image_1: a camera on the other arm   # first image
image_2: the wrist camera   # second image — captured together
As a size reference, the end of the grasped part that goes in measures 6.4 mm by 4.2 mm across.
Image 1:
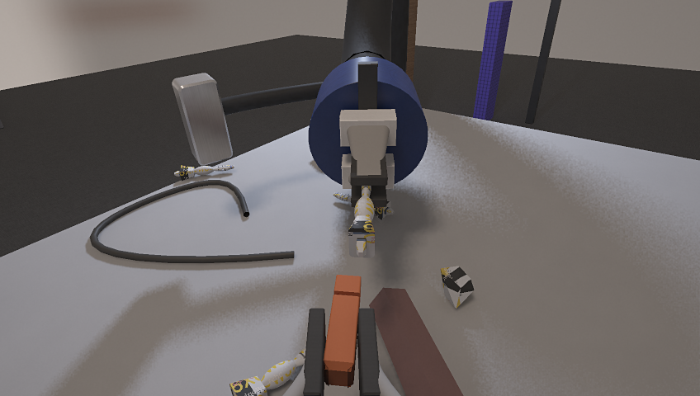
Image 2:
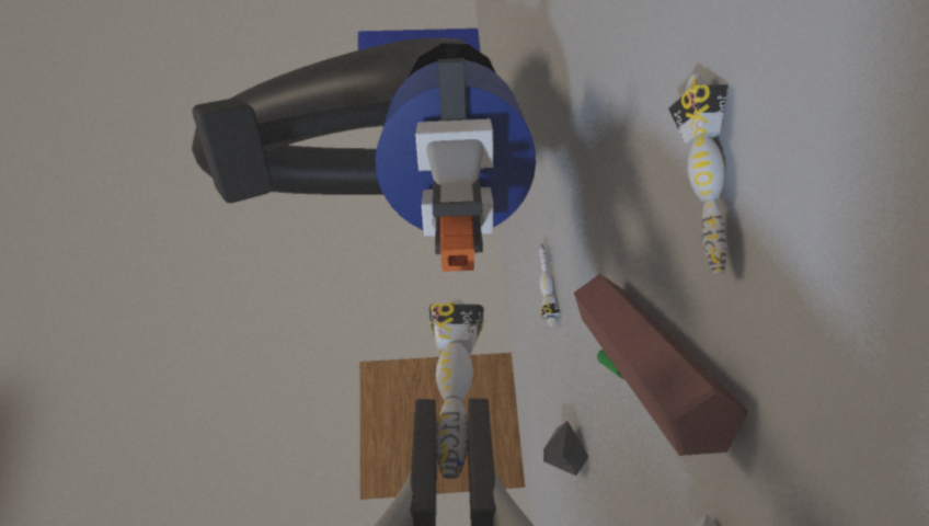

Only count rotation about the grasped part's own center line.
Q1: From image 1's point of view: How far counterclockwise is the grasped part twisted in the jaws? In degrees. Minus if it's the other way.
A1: 0
